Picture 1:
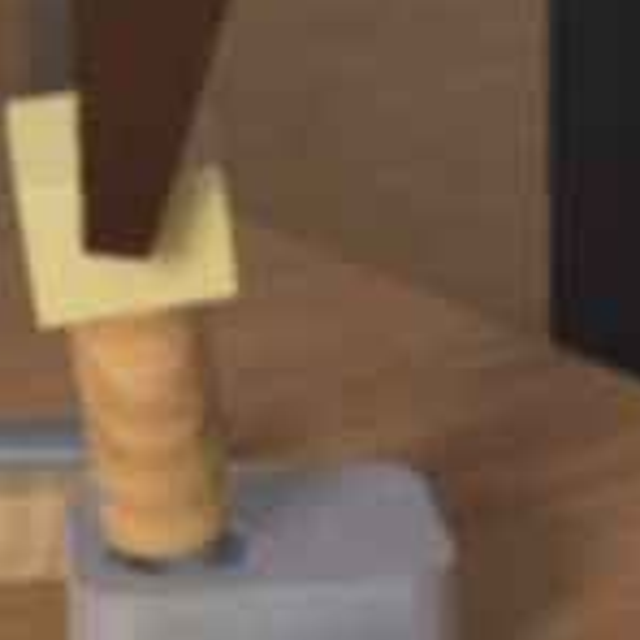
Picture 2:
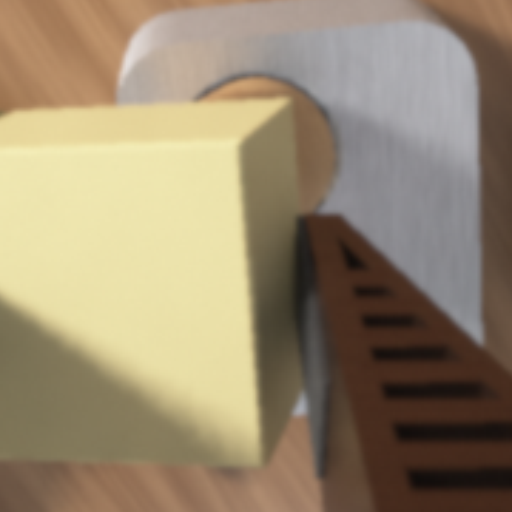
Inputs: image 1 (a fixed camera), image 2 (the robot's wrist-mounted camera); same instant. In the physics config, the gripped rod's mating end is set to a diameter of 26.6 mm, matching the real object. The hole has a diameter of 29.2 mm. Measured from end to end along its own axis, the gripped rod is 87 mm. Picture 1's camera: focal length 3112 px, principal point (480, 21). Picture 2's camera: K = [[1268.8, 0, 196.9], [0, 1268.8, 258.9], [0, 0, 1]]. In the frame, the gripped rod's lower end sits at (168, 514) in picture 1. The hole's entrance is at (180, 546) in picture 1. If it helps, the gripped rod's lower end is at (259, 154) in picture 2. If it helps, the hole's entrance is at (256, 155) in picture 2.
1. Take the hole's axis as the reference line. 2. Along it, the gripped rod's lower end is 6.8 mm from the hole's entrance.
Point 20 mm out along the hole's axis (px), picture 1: (177, 451)
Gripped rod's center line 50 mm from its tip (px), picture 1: (135, 301)
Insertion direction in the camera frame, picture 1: [0.01, 0.98, 0.21]
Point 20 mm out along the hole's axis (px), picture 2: (262, 191)
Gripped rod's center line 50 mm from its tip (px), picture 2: (182, 226)
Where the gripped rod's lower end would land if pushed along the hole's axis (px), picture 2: (257, 143)
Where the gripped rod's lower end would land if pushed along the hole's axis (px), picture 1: (169, 546)
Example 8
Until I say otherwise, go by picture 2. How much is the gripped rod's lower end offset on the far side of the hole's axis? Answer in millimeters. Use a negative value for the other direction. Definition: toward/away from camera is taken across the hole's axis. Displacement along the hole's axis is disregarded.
-2.2
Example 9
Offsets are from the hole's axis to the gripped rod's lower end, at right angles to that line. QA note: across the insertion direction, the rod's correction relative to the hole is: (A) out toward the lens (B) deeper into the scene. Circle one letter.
B
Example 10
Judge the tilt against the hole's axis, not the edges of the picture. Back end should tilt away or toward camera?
away
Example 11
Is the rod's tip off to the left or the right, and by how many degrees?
The right, 14°
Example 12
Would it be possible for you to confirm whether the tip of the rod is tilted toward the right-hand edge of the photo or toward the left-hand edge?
It is tilted toward the right-hand edge.
